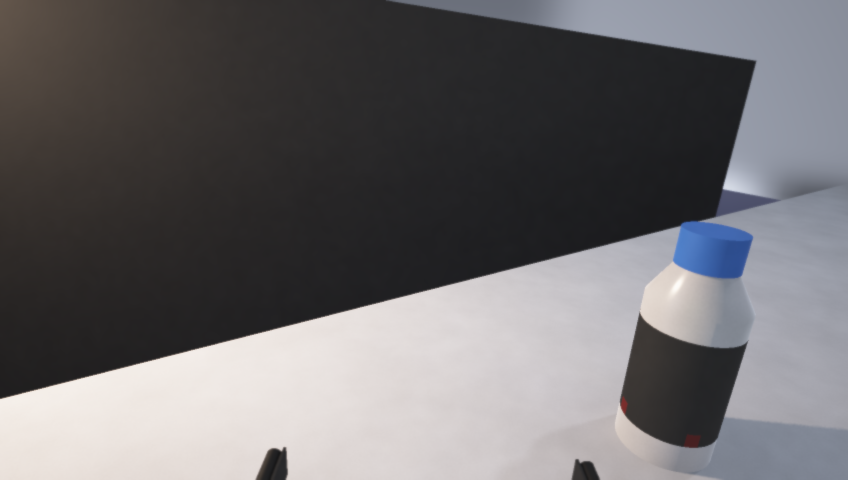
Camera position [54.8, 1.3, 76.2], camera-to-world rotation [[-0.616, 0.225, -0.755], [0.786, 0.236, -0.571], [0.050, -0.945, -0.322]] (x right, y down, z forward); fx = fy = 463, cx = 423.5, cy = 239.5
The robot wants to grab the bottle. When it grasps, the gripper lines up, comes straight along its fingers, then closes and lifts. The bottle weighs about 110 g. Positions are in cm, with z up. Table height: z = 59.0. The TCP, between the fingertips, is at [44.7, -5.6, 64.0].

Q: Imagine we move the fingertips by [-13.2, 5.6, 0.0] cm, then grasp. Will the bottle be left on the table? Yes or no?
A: No
